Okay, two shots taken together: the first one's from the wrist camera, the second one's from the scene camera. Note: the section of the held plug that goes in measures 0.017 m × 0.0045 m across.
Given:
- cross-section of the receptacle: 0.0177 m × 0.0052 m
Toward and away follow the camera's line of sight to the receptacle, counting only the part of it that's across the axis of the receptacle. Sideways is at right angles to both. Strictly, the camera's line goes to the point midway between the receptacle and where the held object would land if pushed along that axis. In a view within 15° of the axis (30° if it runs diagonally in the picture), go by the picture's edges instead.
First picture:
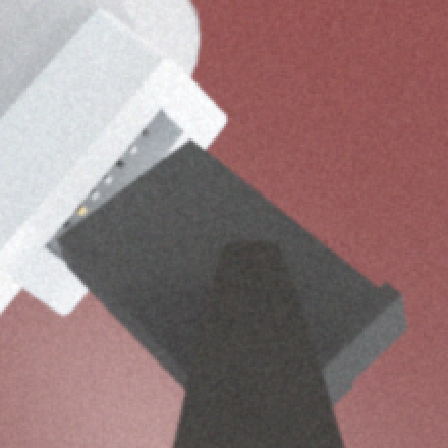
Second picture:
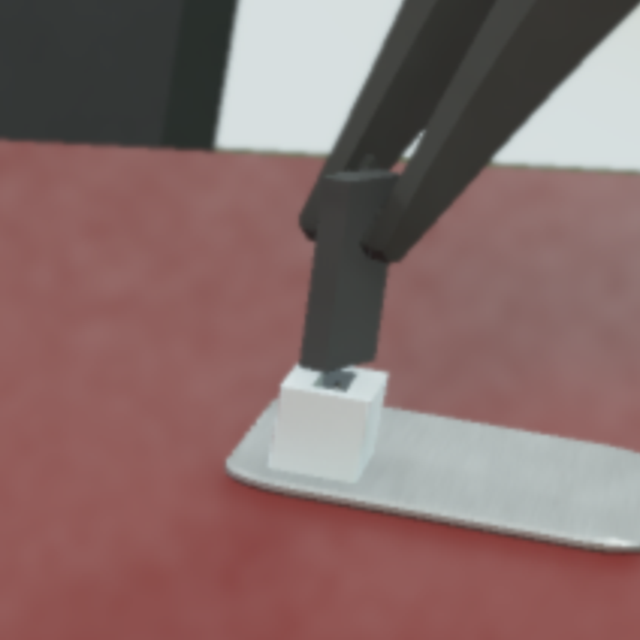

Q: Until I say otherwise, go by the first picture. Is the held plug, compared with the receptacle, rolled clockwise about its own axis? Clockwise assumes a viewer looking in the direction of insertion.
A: yes

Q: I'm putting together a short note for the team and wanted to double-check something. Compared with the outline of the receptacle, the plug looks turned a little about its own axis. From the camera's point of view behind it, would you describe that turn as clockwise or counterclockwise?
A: Clockwise

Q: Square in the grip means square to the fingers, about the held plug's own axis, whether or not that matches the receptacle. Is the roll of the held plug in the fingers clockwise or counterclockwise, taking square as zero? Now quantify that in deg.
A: 11.1 degrees counterclockwise

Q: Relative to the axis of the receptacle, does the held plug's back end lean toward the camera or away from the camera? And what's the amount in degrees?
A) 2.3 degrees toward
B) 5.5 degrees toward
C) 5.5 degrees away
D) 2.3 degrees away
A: D

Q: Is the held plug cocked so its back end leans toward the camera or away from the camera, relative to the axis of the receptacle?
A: away
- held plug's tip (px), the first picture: (128, 200)
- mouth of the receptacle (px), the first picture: (116, 187)
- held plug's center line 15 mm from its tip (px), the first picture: (223, 286)
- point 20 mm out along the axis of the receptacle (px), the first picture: (239, 299)
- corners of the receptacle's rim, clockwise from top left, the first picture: (161, 107), (185, 131), (71, 267), (43, 247)
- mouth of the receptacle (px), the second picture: (335, 379)
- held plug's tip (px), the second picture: (337, 365)
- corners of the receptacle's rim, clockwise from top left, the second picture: (325, 367), (358, 373), (346, 392), (311, 386)
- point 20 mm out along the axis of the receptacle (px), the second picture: (358, 250)
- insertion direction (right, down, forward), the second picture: [-0.12, 0.94, 0.31]
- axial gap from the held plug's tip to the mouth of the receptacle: 2.2 mm
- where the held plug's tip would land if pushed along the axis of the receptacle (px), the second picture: (334, 379)
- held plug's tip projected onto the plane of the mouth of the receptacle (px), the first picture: (116, 188)
